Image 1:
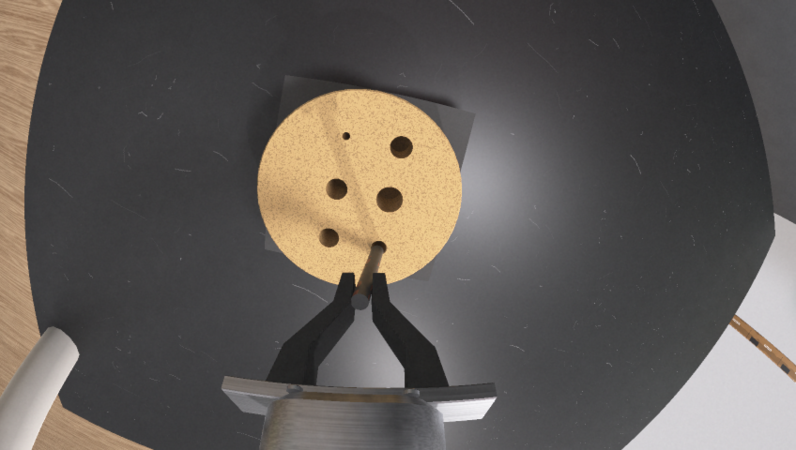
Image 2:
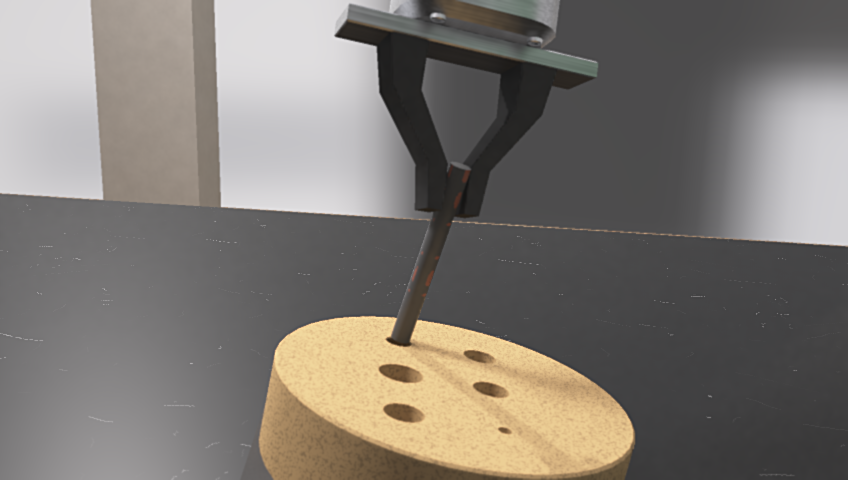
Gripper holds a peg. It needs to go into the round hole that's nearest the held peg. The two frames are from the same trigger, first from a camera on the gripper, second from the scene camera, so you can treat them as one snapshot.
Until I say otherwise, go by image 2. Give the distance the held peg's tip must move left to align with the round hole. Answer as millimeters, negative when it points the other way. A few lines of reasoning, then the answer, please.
Leading end at (400,338), round hole at (398,341)
Gap along the axis ≈ 0.7 mm
Pushed straight in, it lands at (400,339)
Its miss has a component of 0.9 px right
Scale that way ≈ 2.8 px/mm
Offset = 0.9 / 2.8 = 0.3 mm
So: 0.3
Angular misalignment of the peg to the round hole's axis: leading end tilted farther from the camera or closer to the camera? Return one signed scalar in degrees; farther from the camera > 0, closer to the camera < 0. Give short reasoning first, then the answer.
If it were straight, the peg would be seen about 71° from end-on
It's seen about 65° from end-on
Its rear end leans 71 - 65 = 6° closer to the camera, so its leading end points farther from the camera
So: 6
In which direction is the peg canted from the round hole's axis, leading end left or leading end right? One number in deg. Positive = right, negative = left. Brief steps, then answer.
Leading end at (400,338)
50 mm back along its center line: (444,211)
If it were straight, that would be at (430,203)
The difference has a component of 16.0 px right
At about 2.92 px/mm, that's 16.0 / 2.92 = 5.5 mm
Its rear end leans asin(5.5 / 50) = 6° that way, so its leading end points left
So: -6
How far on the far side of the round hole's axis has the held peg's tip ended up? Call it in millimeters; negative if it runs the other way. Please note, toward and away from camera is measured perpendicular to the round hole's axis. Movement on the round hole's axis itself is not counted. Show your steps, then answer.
Image 2: leading end at (400,338), round hole at (398,341)
Image 1: leading end at (377,251), round hole at (378,247)
Let g be the gap along the axis, d the offset away from image 2's camera, and s the offset to the right in image 2
s ≈ 0.3 mm
In image 2 it looks 1.4 mm out along the axis: 0.95 g + 0.33 d = 1.4
In image 1 it looks 2.1 mm out along the axis: 0.42 g + 0.88 d - 0.21 s = 2.1
Solving: g = 0.7 mm, d = 2.1 mm
So: 2.1
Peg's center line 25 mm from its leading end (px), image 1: (372,266)
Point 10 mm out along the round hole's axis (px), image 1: (378,255)
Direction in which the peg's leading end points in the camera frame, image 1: [0.05, -0.23, 0.97]
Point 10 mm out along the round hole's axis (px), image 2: (404,315)
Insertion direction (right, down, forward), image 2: [-0.21, 0.96, 0.20]
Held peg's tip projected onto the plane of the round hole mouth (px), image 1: (377,250)
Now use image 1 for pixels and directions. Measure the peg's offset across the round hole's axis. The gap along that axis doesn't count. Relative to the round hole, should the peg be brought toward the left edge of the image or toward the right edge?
It should be brought toward the right edge.
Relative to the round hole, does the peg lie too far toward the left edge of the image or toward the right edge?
It lies too far toward the left edge.
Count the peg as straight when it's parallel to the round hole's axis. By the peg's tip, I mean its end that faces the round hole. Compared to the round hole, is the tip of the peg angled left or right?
Right.
